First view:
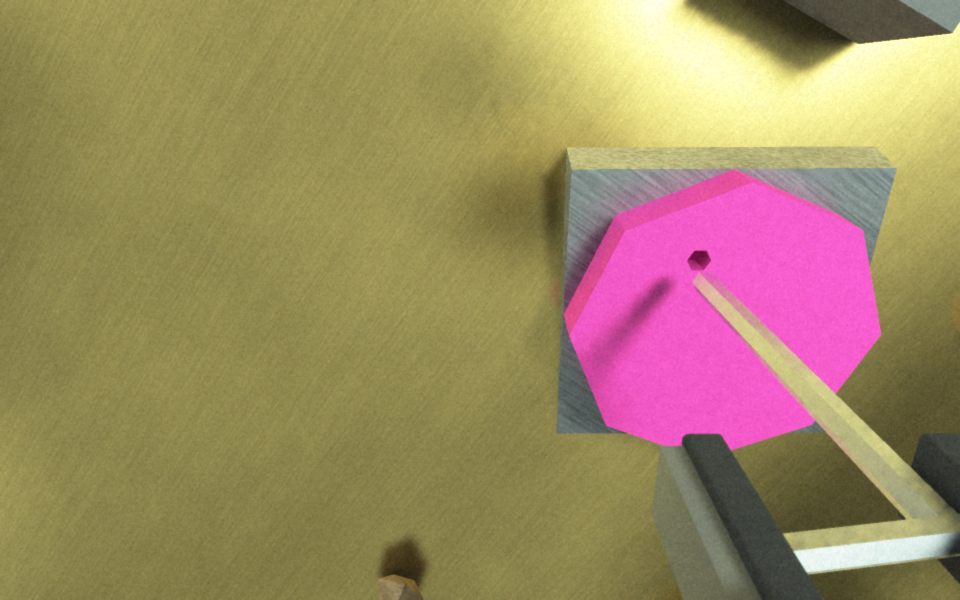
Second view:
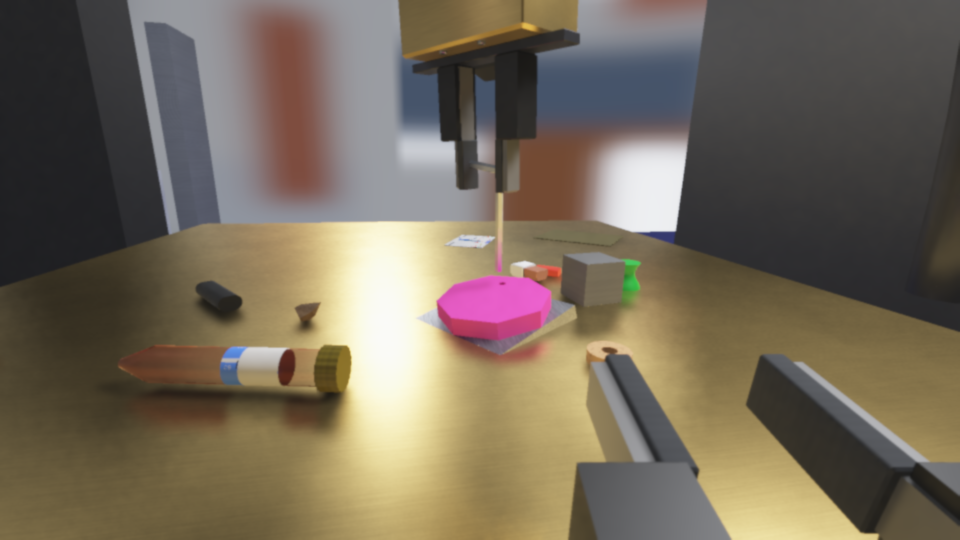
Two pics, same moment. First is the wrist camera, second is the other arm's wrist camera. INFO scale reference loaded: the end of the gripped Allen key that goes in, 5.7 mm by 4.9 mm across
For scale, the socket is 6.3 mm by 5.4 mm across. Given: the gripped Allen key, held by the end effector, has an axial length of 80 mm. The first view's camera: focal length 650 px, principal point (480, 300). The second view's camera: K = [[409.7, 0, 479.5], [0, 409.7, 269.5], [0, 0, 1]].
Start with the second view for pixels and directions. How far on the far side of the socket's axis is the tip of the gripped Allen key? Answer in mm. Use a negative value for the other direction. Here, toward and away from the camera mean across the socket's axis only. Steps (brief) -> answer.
The second view: leading end at (498, 270), socket at (502, 283)
The first view: leading end at (702, 280), socket at (699, 260)
Let g be the gap along the axis, d the offset away from the second view's camera, and s the offset to the right in the second view
s ≈ -2.3 mm
In the second view it looks 10.1 mm out along the axis: 0.92 g + 0.38 d = 10.1
In the first view it looks 4.3 mm out along the axis: 0.48 g - 0.88 d - 0.01 s = 4.3
Solving: g = 10.6 mm, d = 0.9 mm
Answer: 0.9
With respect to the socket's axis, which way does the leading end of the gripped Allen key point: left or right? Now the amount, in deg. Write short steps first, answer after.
Leading end at (498, 270)
50 mm back along its center line: (499, 208)
If it were straight, that would be at (494, 206)
The difference has a component of 4.7 px right
At about 1.39 px/mm, that's 4.7 / 1.39 = 3.4 mm
Its back end leans asin(3.4 / 50) = 4° that way, so its leading end points left
Answer: Left, 4°
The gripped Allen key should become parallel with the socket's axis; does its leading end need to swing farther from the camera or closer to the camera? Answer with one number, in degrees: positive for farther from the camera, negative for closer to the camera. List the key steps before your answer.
If it were straight, the gripped Allen key would be seen about 69° from end-on
It's seen about 62° from end-on
Its back end leans 69 - 62 = 7° closer to the camera, so its leading end points farther from the camera
Answer: -7
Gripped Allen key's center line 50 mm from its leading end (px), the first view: (827, 409)
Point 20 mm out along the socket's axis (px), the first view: (725, 294)
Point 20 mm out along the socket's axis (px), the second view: (500, 259)
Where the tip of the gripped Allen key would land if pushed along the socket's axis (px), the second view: (499, 283)
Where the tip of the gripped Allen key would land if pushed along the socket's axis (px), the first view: (689, 263)
